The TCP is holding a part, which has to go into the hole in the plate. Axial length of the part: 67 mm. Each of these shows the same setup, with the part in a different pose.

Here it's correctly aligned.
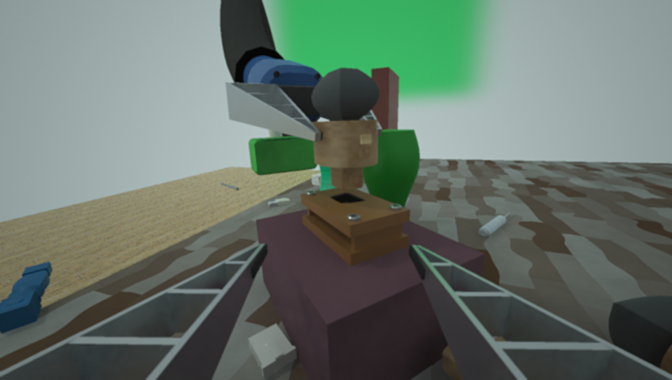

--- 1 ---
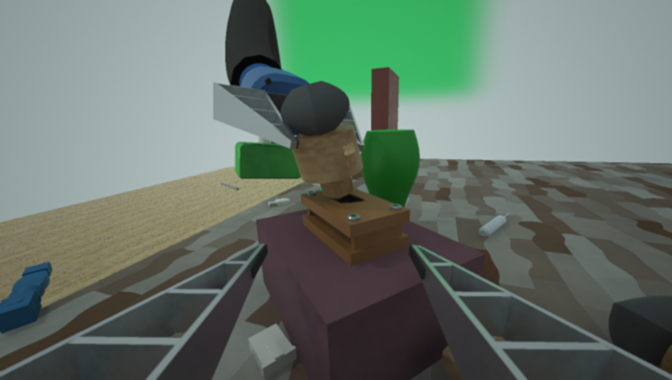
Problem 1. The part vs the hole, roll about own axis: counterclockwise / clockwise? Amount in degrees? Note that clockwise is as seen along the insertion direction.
Counterclockwise, 11°

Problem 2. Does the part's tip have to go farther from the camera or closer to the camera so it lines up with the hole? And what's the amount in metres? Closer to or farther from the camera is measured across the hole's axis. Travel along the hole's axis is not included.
Closer, 0.0031 m

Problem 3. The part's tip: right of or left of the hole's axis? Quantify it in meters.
Left, 0.0054 m

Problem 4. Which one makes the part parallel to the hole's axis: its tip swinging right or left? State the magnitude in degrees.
Left, 13°

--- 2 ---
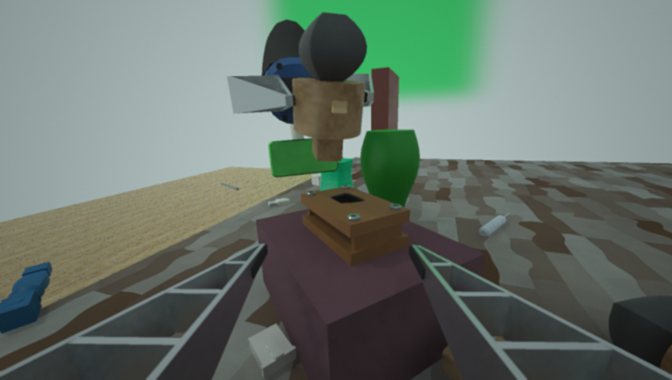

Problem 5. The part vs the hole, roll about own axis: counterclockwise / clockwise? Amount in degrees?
Clockwise, 14°

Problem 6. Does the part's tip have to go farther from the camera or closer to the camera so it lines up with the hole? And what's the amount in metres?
Farther, 0.0102 m

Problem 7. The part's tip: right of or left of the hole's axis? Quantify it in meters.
Left, 0.0110 m

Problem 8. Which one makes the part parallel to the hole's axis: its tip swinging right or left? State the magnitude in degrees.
Right, 5°

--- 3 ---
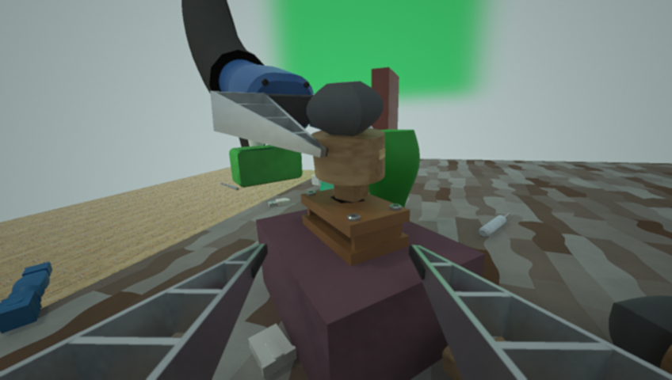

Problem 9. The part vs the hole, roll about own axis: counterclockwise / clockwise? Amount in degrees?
Counterclockwise, 27°

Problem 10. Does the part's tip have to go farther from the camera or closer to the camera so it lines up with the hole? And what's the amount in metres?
Farther, 0.0005 m

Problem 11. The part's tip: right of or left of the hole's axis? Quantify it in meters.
Right, 0.0025 m

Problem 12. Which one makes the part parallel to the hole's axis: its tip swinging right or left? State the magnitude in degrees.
Left, 2°

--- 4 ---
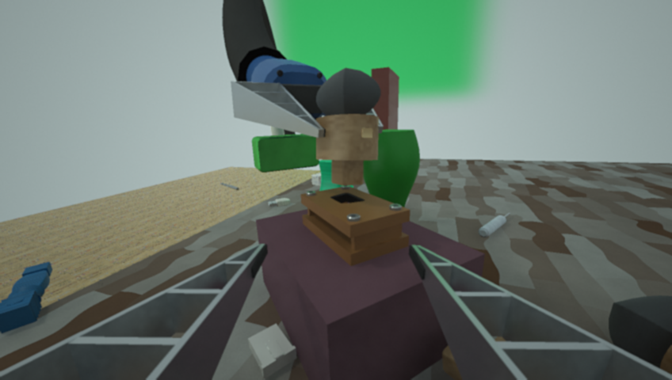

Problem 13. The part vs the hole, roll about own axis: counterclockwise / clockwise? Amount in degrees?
0°

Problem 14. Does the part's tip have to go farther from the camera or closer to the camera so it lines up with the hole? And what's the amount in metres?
Closer, 0.0020 m

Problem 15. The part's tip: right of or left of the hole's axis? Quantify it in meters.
Right, 0.0001 m

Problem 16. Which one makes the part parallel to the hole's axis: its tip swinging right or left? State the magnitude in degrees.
Right, 2°

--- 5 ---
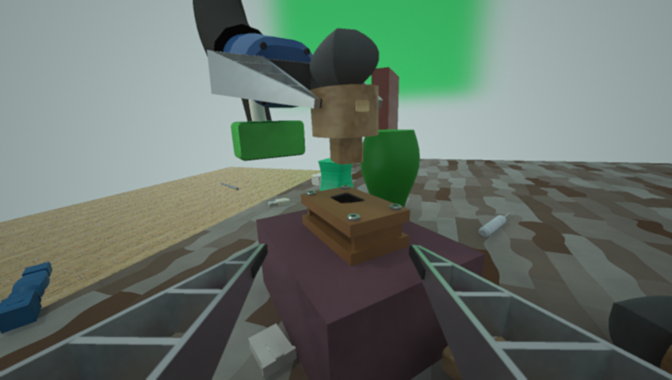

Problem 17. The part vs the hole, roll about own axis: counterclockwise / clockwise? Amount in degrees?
Clockwise, 6°

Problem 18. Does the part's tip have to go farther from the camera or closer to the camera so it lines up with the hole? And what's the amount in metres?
Farther, 0.0060 m

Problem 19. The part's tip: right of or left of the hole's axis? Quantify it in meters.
Right, 0.0001 m

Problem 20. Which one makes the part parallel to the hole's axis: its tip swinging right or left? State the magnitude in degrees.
0°

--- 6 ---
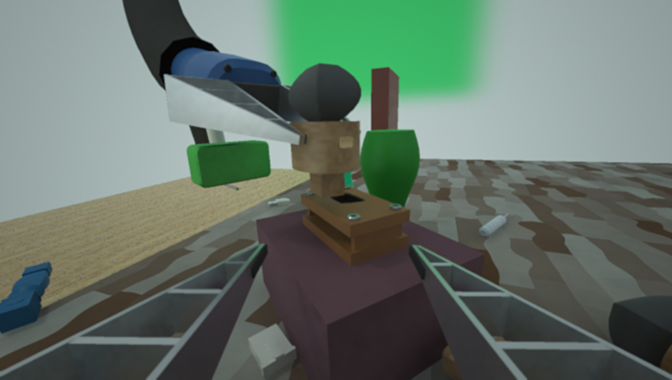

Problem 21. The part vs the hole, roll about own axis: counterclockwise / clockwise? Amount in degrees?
Counterclockwise, 2°

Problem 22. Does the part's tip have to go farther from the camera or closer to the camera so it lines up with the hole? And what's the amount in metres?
Farther, 0.0134 m

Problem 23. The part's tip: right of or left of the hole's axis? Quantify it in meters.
Left, 0.0120 m

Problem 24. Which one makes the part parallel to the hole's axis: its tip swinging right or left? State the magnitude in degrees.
Right, 1°

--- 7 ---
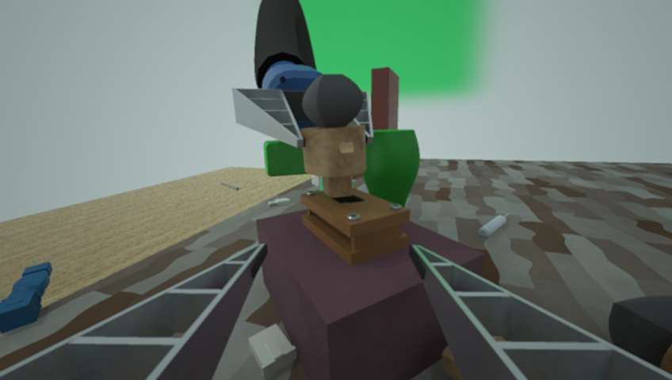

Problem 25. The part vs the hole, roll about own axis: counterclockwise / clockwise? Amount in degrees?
Clockwise, 10°

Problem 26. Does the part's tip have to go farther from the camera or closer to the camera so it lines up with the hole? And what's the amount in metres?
Farther, 0.0035 m

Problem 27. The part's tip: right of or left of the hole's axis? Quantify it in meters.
Left, 0.0058 m

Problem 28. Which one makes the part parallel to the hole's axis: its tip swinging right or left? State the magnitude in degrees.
Left, 2°
